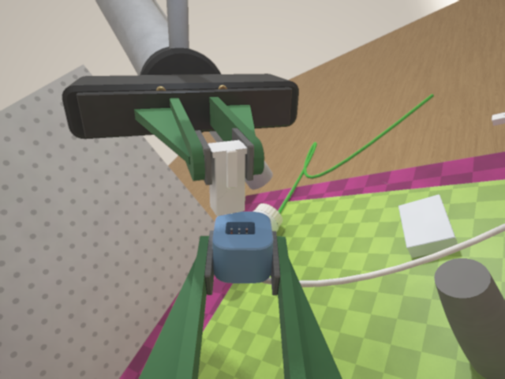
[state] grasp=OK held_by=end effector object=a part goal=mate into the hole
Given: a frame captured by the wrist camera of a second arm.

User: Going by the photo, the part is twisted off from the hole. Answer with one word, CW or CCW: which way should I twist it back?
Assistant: CW
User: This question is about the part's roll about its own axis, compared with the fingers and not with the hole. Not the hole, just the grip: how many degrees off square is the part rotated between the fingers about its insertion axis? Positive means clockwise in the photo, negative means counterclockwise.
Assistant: -7°
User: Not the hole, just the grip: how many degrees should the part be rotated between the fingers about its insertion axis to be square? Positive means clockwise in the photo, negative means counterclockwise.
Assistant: 7°
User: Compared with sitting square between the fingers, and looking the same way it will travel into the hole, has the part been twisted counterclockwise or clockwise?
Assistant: counterclockwise
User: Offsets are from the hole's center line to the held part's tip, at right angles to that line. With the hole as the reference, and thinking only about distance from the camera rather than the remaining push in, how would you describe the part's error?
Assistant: Closer to the camera than the target
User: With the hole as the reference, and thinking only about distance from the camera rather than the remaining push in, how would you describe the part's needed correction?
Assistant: Further from the camera
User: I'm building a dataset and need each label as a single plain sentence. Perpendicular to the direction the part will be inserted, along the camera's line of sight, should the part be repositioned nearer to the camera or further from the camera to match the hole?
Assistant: It should be repositioned further from the camera.
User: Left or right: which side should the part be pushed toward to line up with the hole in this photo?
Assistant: right
